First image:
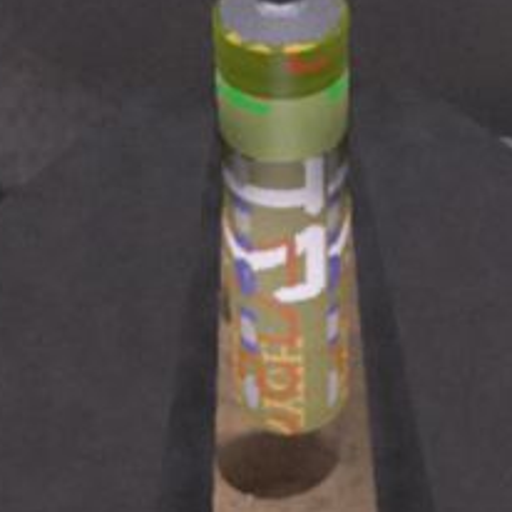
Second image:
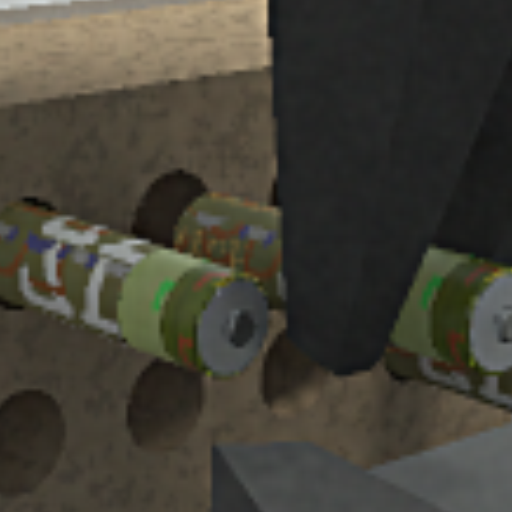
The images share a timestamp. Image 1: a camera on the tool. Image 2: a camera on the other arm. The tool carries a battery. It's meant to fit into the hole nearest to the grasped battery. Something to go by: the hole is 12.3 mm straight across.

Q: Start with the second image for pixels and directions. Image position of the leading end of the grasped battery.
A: (207, 239)
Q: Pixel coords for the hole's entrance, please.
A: (172, 223)
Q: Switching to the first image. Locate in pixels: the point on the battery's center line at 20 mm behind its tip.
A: (287, 236)
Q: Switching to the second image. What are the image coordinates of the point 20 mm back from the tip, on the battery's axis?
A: (332, 274)
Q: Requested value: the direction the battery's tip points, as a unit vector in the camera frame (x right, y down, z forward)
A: [-0.63, -0.25, 0.74]
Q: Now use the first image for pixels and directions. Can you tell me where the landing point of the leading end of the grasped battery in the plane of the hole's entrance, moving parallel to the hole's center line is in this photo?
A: (297, 449)
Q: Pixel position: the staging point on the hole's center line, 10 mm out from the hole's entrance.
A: (269, 376)
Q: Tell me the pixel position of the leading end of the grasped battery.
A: (291, 393)
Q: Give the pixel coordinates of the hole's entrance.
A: (278, 449)
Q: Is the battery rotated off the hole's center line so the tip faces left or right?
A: Left
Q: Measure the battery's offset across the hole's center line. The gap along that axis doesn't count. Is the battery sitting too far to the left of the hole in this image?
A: No
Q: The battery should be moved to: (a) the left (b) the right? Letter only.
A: a
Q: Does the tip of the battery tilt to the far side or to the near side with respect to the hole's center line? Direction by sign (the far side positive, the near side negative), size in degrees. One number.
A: +3
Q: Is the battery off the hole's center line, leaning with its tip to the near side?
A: No
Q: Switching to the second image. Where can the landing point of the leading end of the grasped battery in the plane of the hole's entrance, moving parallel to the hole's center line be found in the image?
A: (160, 225)
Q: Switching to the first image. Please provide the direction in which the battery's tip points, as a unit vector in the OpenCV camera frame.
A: [-0.05, 0.79, 0.61]
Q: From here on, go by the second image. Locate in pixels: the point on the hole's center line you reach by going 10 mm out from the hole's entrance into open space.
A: (234, 243)
